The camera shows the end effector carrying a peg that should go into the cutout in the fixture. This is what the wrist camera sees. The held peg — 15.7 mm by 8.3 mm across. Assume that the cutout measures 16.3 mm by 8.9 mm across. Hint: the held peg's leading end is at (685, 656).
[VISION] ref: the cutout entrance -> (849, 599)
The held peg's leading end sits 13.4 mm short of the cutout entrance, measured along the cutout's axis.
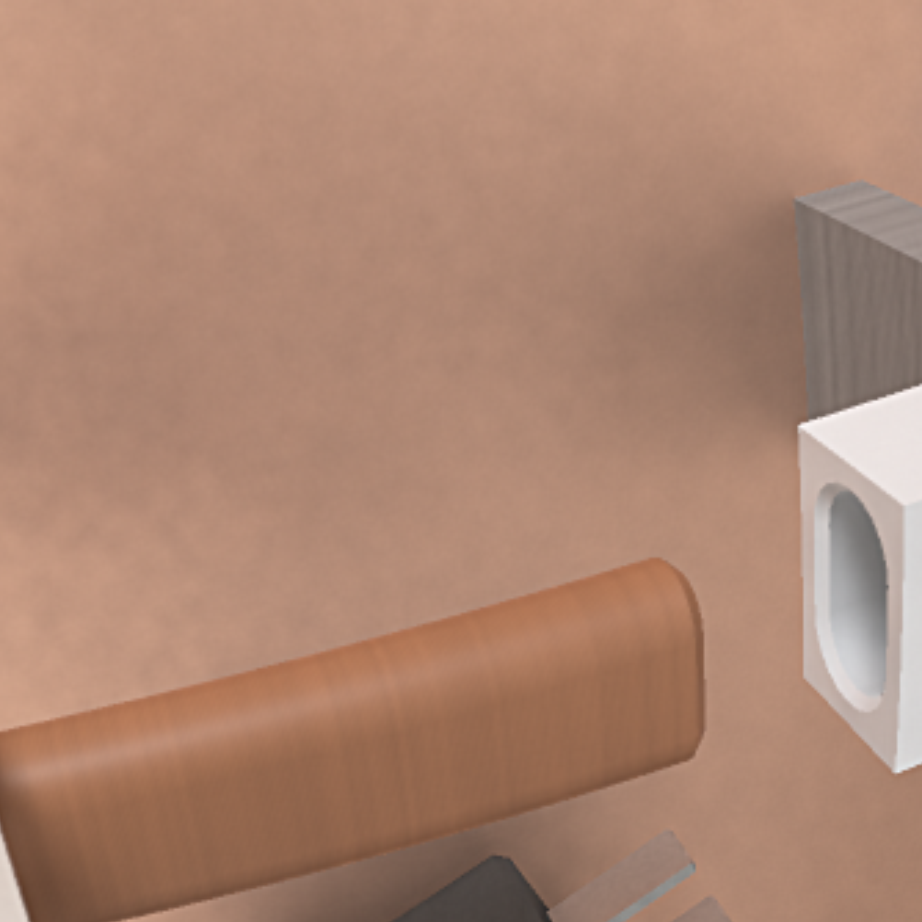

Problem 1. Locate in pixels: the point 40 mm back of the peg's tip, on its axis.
(124, 813)
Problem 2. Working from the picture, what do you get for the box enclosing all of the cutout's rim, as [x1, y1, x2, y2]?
[819, 494, 881, 701]
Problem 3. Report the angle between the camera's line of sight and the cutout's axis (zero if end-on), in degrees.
64.4°
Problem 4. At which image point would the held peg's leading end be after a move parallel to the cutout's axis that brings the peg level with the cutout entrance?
(849, 599)
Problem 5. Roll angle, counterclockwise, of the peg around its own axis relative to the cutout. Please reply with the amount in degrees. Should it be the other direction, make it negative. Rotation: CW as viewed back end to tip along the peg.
0.0
